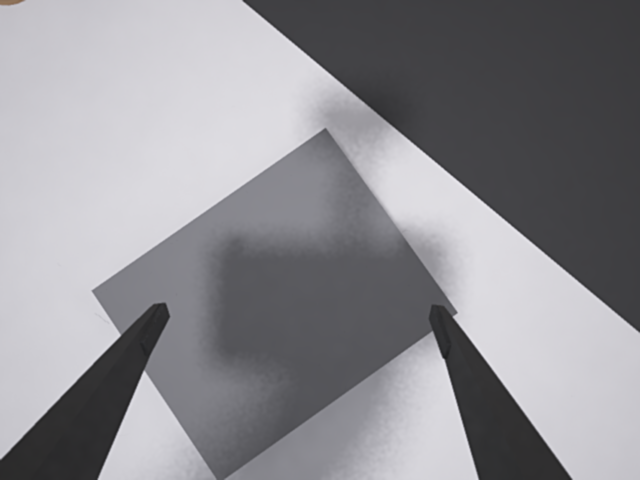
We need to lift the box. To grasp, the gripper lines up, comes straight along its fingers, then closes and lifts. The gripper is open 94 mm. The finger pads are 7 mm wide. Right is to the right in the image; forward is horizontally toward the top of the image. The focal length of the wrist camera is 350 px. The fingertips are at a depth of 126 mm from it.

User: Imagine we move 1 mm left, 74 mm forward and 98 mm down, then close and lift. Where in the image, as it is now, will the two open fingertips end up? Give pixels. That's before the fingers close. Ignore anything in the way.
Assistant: (235, 171) and (380, 172)

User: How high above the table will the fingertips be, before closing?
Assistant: 15 mm

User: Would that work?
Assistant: No.
